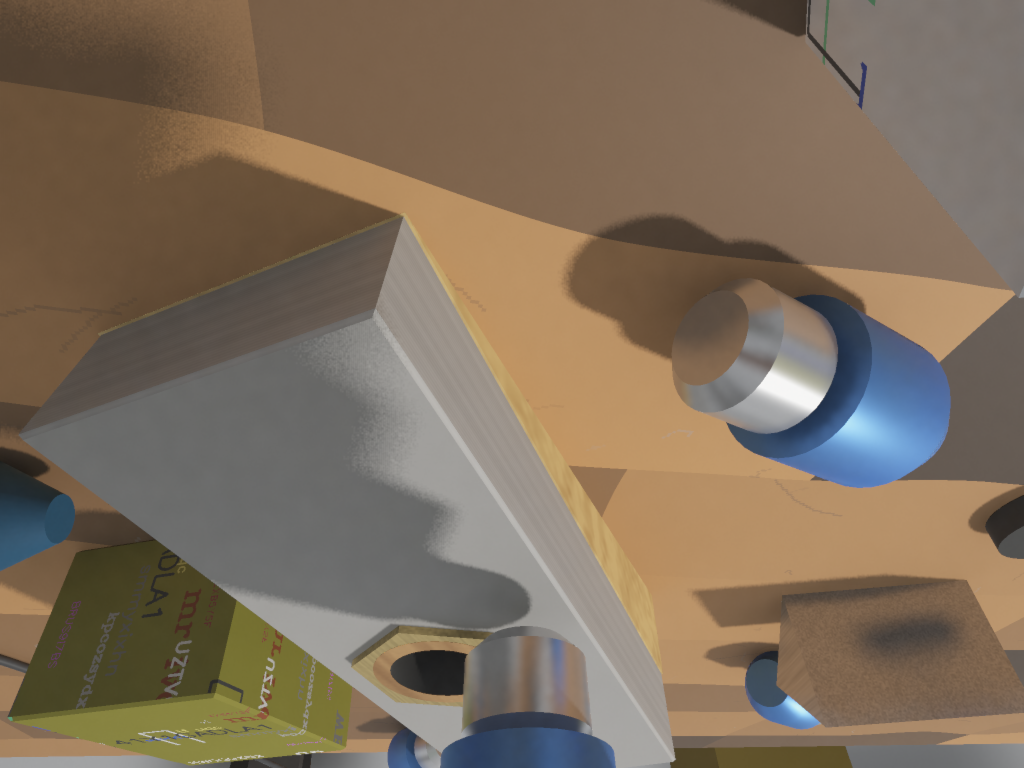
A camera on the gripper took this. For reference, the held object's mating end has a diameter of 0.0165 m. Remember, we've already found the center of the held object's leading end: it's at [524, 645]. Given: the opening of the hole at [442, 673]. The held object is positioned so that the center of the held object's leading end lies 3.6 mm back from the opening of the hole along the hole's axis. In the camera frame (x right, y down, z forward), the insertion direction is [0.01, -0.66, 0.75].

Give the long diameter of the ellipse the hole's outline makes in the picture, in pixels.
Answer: 104
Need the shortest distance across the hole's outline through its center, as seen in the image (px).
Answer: 45
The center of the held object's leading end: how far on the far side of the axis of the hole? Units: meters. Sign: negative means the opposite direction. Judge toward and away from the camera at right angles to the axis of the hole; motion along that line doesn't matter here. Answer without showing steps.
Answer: -0.0184
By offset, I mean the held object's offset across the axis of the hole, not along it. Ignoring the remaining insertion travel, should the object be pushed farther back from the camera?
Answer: Yes.
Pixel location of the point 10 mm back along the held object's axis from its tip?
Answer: [526, 722]
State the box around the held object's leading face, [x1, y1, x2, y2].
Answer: [483, 626, 566, 662]
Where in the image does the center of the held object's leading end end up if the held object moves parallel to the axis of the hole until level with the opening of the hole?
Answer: [524, 620]
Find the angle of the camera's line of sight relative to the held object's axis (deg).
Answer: 66
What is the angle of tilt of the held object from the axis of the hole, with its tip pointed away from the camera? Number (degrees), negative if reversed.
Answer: -2
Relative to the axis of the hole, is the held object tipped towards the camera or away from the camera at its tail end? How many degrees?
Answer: 2 degrees away
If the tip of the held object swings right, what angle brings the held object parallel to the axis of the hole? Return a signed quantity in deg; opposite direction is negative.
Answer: 1
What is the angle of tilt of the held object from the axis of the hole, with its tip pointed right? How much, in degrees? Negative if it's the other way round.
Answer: -1
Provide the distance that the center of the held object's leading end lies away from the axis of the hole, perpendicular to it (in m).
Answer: 0.0220
